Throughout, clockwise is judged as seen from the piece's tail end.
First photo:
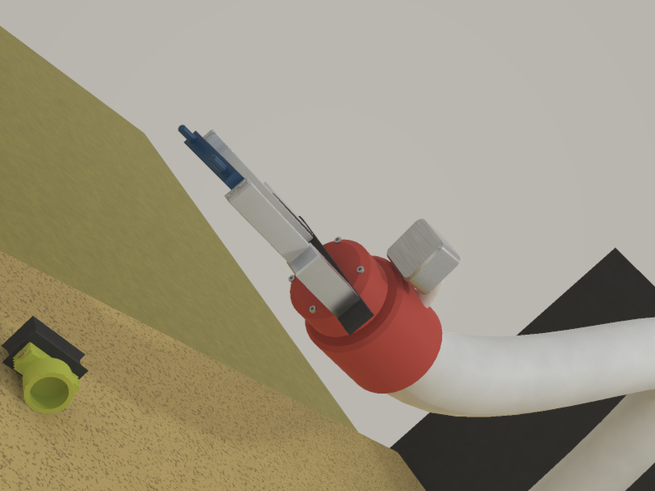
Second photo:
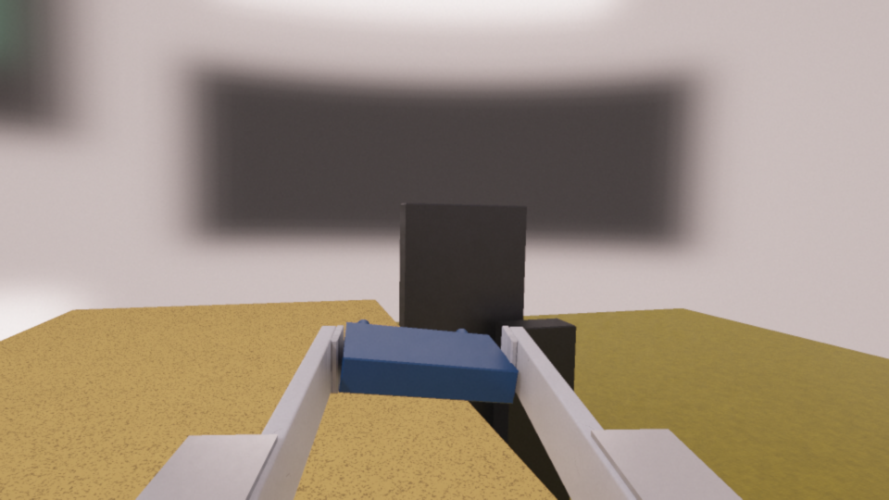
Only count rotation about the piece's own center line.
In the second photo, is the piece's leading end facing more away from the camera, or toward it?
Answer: away
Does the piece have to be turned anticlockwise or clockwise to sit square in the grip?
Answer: anticlockwise
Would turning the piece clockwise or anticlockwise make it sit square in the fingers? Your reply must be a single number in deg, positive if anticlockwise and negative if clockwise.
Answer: +7
